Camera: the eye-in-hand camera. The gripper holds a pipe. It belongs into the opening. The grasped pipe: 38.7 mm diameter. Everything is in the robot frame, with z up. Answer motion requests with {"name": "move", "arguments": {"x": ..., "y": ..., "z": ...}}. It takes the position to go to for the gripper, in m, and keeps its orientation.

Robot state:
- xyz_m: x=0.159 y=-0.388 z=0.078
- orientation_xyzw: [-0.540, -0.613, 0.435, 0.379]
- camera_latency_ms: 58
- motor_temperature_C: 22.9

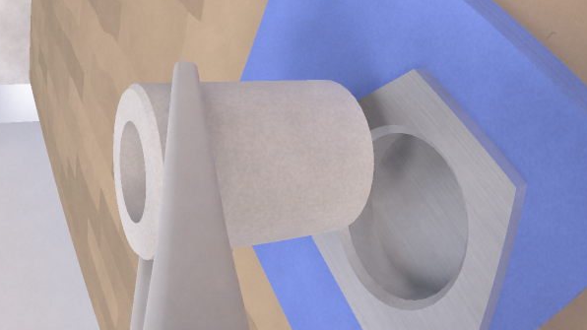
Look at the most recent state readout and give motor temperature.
22.9 C

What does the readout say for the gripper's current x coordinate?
0.159

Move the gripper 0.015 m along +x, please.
{"name": "move", "arguments": {"x": 0.174, "y": -0.388, "z": 0.078}}
